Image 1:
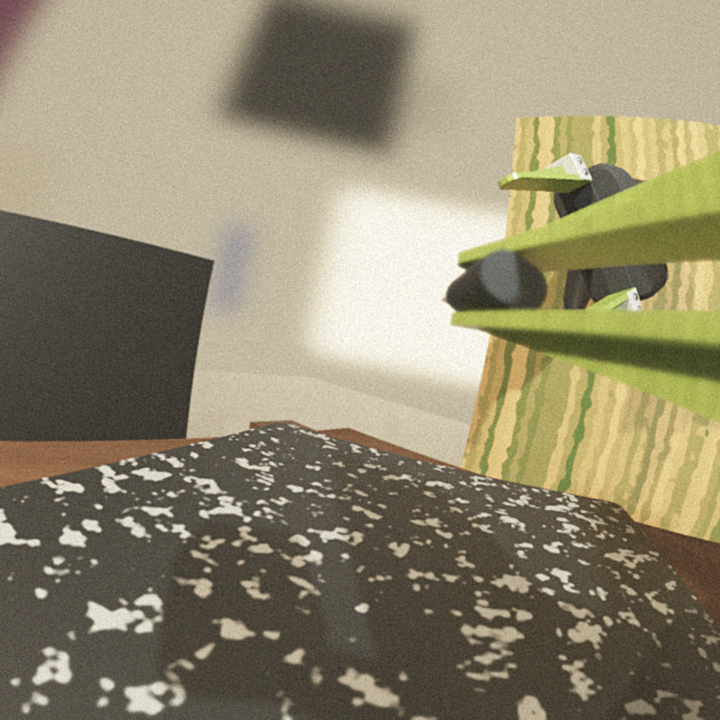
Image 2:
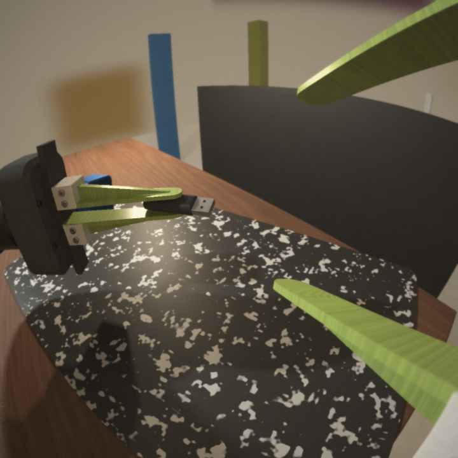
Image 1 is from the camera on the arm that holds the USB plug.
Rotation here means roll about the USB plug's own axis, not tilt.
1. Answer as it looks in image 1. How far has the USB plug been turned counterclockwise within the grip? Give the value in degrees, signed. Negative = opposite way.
-22.5
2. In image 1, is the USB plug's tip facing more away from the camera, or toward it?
Away
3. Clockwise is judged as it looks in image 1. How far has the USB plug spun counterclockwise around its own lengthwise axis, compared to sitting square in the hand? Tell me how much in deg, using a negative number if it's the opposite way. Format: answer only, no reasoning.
-22.5
